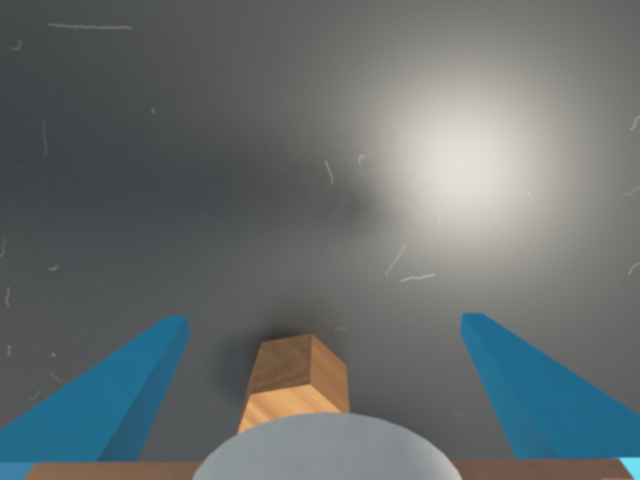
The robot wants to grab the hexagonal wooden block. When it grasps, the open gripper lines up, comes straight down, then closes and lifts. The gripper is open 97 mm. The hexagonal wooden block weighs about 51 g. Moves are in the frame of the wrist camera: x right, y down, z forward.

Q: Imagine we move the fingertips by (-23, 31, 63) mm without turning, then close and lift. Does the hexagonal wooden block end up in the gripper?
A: No

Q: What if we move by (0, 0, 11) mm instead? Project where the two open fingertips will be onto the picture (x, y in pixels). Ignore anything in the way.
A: (196, 319) and (452, 317)

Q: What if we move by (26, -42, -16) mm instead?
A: (253, 204) and (556, 201)

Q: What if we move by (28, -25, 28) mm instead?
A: (275, 252) and (507, 249)

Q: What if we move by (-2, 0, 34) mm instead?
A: (206, 310) and (430, 307)

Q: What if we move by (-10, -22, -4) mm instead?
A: (155, 263) and (434, 260)

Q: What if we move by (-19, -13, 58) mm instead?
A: (184, 276) and (384, 274)

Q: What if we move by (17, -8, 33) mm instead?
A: (250, 292) and (476, 290)

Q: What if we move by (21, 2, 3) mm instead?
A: (249, 328) and (516, 326)
